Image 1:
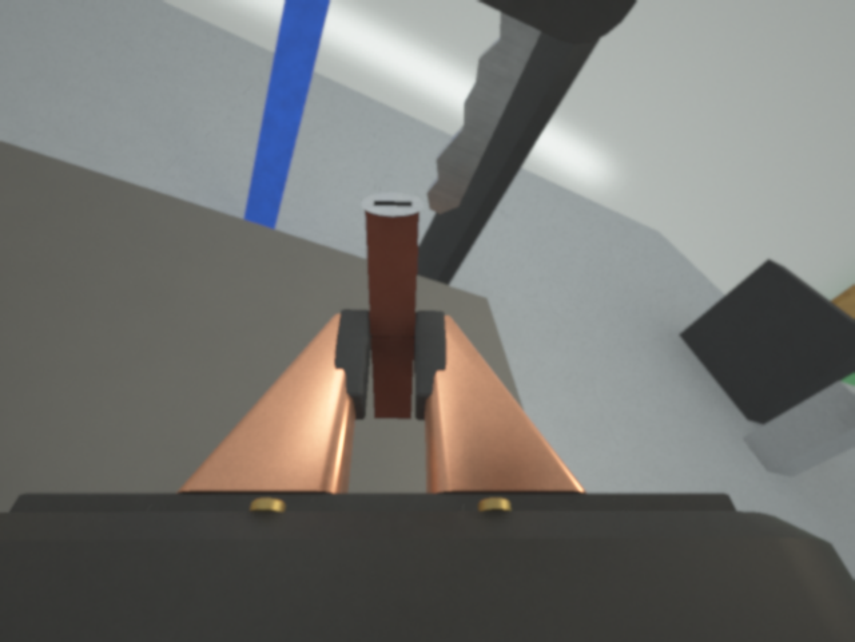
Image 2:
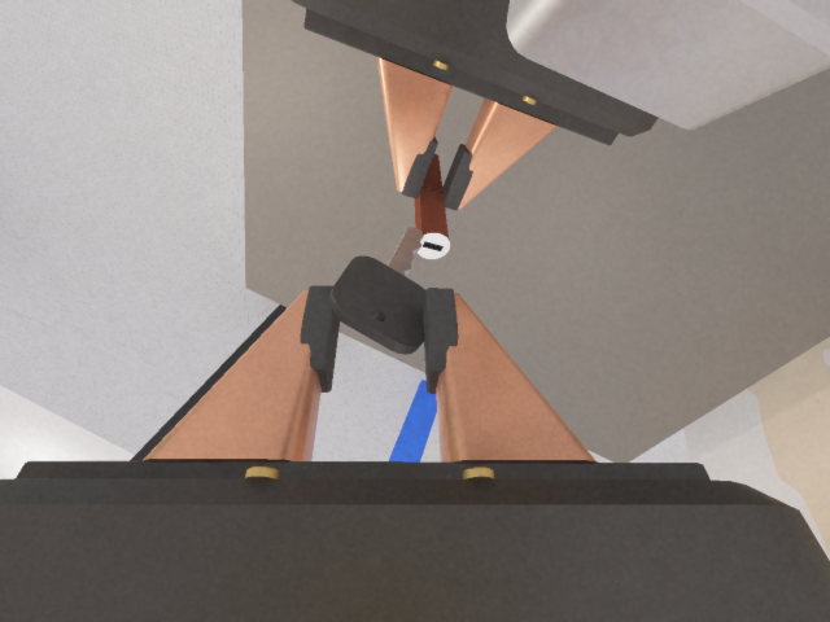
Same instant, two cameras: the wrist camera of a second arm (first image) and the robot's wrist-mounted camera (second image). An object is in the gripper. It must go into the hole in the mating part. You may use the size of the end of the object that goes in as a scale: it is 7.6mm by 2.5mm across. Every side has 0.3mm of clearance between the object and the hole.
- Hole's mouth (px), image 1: [392, 203]
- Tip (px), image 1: [435, 208]
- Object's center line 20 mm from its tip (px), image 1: [478, 109]
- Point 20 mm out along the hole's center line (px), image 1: [392, 99]
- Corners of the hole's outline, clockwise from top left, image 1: [374, 200], [411, 201], [411, 206], [373, 205]
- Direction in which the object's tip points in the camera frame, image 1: [-0.33, 0.66, 0.68]
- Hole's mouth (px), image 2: [432, 246]
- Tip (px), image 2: [417, 232]
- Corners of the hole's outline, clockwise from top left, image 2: [424, 240], [444, 246], [440, 251], [421, 246]
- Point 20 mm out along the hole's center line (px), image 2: [435, 283]
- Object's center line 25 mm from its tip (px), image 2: [402, 263]
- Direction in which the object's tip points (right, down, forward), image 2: [0.22, -0.56, 0.80]
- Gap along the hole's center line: 1.4 mm
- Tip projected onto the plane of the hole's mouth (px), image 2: [416, 229]
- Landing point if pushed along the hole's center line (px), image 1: [435, 215]
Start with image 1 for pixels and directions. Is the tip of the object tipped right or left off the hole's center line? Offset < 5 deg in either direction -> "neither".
Left
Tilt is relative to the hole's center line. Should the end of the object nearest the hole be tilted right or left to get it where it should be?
right
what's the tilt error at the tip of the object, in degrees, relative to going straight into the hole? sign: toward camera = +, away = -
-9.7°
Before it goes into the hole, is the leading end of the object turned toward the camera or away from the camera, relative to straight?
away
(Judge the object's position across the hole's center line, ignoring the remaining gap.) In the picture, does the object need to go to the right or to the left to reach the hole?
It needs to go to the left.
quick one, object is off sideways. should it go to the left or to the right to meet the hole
to the left
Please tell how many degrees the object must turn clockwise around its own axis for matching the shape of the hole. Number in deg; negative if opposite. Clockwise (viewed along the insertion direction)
-7.8
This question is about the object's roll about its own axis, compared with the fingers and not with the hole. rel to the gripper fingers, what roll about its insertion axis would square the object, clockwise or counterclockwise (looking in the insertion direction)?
counterclockwise
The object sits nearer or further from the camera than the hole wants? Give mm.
Nearer, 5.7 mm.
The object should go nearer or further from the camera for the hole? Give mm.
Further, 5.7 mm.
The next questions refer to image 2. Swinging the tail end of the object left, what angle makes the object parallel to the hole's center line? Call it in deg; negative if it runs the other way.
-11.6
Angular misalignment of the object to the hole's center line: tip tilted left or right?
Right
